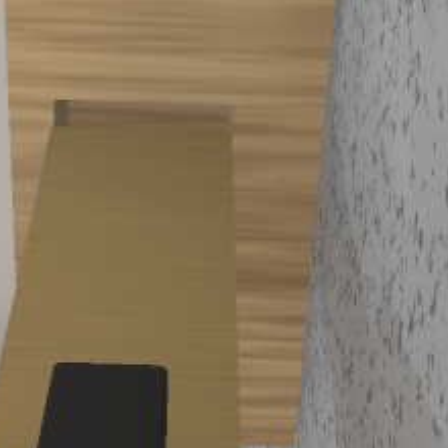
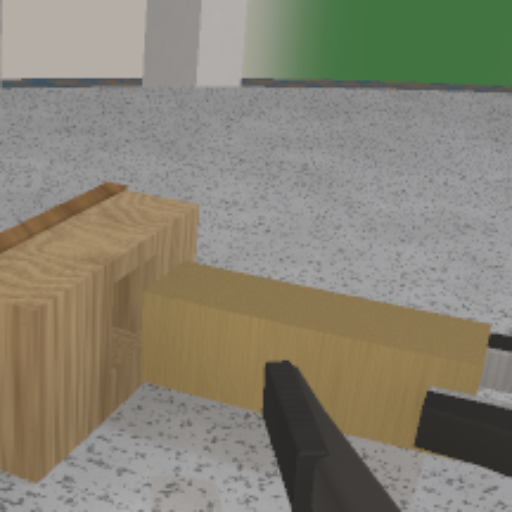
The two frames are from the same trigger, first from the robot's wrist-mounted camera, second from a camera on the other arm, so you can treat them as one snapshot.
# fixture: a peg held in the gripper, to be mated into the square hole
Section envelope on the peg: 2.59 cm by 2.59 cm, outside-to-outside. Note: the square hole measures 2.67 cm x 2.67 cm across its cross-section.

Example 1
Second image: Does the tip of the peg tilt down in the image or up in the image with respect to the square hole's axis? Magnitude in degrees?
down, 0.3 degrees
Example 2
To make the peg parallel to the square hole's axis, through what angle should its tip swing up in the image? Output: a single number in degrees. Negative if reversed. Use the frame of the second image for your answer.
0.3
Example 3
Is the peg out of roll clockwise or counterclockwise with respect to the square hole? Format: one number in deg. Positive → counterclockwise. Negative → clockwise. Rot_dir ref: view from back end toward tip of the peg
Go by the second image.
0.0
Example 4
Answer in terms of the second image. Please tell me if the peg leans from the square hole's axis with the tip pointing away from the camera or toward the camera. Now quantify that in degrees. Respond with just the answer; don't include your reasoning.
toward, 0.1 degrees
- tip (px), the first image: [140, 209]
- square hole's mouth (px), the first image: [142, 182]
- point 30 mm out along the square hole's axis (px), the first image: [134, 286]
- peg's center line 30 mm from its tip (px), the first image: [130, 320]
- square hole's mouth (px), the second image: [135, 311]
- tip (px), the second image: [162, 319]
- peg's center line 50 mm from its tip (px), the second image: [339, 360]
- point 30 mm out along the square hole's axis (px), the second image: [236, 337]
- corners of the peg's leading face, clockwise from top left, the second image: [143, 291], [184, 260], [178, 342], [139, 380]
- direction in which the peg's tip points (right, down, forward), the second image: [-0.91, -0.18, 0.38]
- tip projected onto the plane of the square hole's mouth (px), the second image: [134, 312]
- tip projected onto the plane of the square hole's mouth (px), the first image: [142, 183]
